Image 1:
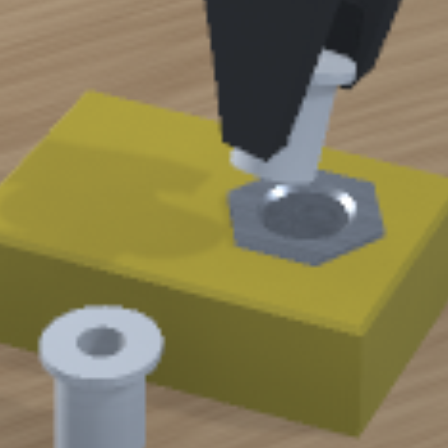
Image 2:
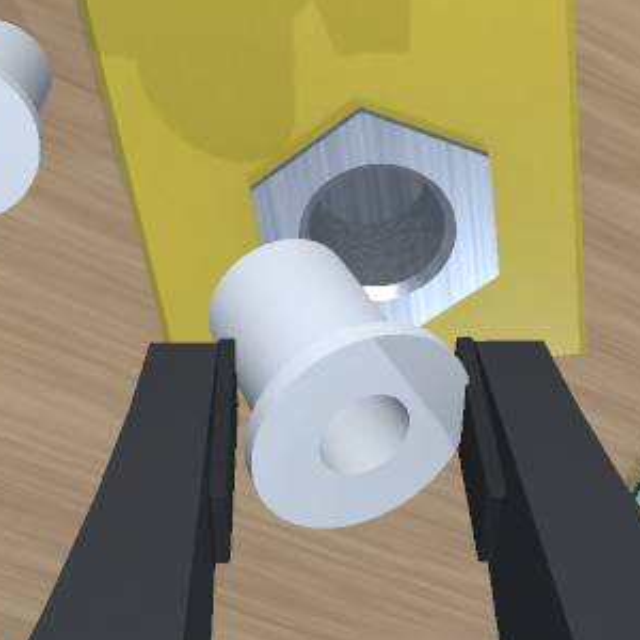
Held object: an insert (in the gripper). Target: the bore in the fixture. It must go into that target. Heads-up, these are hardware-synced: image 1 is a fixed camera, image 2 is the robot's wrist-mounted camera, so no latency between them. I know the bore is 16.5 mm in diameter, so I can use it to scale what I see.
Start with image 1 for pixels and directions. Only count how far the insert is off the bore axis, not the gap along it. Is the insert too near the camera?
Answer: Yes
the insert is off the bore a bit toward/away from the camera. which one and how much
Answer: toward, 10 mm
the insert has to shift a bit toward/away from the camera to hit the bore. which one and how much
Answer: away, 10 mm
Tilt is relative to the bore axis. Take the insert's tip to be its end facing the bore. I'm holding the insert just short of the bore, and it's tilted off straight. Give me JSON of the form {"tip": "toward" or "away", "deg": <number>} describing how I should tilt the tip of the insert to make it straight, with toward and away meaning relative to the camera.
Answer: {"tip": "away", "deg": 17}
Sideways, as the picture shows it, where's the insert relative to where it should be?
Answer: Too far left
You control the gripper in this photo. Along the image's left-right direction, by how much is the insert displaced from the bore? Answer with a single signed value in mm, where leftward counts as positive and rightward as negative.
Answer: +6 mm
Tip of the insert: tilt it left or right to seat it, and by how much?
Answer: Right by 12°
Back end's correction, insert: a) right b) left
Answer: b
